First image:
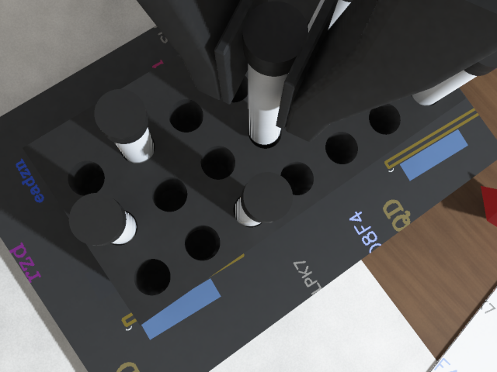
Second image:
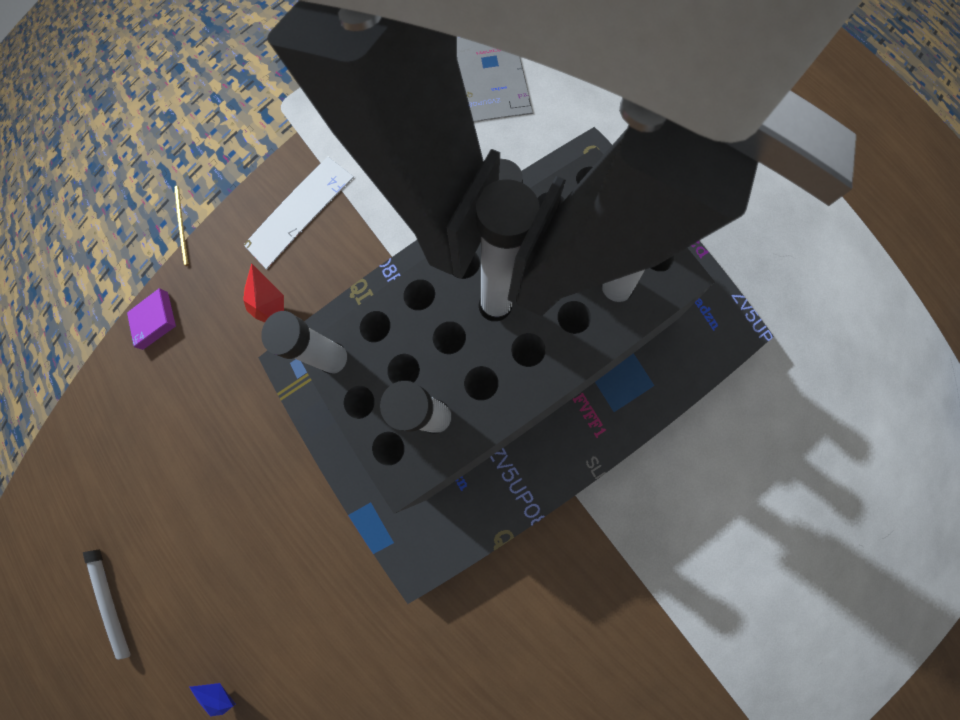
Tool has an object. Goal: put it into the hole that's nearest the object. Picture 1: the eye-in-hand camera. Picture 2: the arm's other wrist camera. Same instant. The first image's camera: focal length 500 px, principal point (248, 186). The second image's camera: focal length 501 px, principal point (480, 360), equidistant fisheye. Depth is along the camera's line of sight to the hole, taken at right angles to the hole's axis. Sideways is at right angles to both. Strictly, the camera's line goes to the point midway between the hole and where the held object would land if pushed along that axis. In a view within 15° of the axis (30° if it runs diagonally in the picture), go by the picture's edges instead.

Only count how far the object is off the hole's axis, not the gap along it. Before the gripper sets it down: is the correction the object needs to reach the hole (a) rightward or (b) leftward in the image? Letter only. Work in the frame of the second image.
b

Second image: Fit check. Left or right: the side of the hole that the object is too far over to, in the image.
Right

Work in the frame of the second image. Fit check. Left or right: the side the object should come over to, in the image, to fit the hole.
Left

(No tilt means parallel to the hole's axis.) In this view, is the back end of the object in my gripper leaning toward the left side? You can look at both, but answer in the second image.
No

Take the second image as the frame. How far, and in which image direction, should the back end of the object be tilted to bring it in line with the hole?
5.8° to the left

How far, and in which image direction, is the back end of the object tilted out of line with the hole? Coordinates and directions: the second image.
5.8° to the right

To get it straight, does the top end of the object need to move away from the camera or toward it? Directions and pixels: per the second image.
Away
